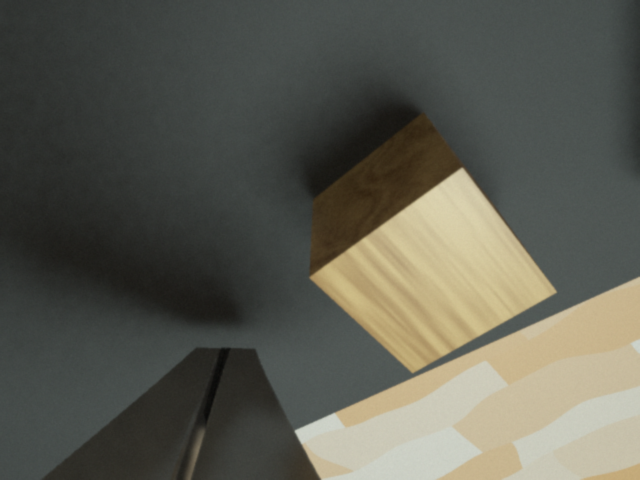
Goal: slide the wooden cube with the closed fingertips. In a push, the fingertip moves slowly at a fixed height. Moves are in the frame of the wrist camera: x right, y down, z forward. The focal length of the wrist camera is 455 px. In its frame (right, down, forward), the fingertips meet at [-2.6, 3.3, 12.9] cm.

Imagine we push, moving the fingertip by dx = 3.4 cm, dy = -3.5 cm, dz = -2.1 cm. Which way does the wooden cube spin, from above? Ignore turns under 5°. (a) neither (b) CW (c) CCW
b

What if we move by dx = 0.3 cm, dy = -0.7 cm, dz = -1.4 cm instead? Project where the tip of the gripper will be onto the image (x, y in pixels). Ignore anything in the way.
[229, 339]
